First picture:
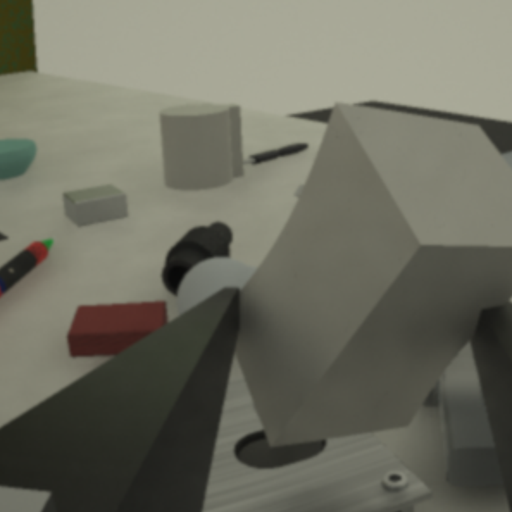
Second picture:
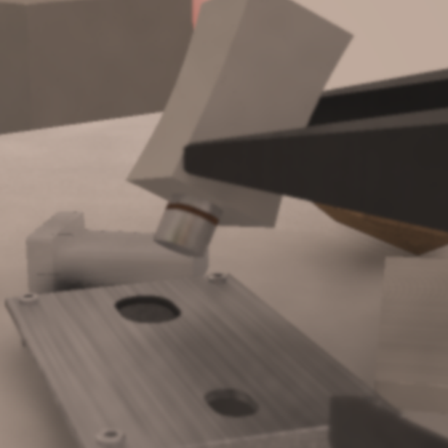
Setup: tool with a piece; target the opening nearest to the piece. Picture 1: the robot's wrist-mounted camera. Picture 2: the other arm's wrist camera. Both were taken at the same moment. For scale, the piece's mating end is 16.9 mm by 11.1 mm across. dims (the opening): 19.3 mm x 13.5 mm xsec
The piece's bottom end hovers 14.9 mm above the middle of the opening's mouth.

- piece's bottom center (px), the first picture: x=289, y=406
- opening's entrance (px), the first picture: x=280, y=445
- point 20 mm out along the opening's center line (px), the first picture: x=275, y=366
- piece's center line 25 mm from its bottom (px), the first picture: x=344, y=331
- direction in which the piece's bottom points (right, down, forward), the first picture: [-0.44, 0.73, 0.53]
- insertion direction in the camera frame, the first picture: [0.02, 0.97, 0.26]
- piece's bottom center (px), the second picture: x=177, y=248
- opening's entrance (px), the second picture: x=147, y=308
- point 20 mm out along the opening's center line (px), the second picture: x=145, y=231
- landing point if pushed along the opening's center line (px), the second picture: x=178, y=305
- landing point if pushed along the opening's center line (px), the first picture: x=293, y=464
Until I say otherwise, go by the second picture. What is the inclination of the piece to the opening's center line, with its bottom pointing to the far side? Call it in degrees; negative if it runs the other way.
-25
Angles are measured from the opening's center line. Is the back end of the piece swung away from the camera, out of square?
Yes
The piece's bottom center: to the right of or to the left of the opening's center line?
right
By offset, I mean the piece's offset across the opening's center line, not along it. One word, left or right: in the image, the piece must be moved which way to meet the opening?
left
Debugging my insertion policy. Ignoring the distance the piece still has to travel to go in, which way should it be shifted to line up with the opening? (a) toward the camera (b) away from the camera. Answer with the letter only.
a
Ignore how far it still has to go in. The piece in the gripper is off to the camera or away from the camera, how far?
Away from the camera, 1.9 mm.
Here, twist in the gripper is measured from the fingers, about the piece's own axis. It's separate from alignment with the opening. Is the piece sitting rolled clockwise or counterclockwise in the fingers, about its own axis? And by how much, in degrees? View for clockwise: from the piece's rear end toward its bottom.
25 degrees counterclockwise
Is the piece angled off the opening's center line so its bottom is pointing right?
no
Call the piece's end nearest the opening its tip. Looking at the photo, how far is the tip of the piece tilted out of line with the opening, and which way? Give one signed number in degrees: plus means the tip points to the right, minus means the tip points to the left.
-24°
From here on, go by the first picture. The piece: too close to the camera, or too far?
Too close
